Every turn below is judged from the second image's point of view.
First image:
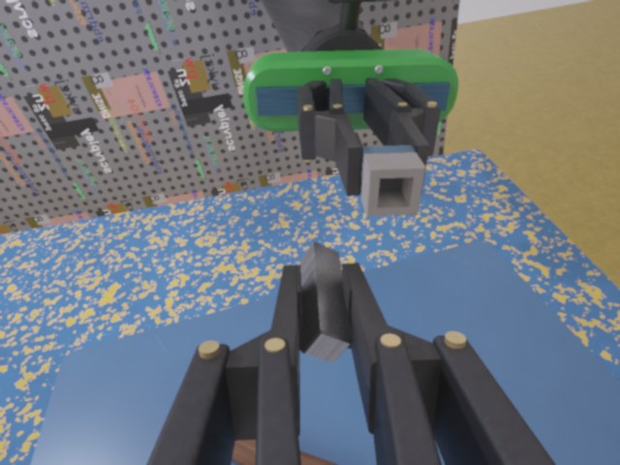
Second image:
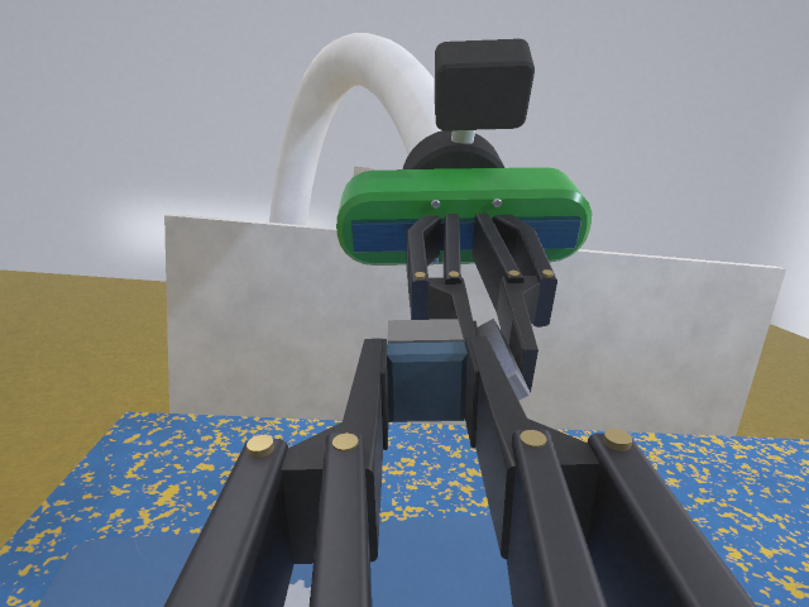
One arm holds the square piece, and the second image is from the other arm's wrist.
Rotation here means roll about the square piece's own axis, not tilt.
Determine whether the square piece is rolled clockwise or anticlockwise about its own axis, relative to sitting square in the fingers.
anticlockwise
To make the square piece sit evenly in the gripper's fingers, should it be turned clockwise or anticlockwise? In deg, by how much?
clockwise, 30°
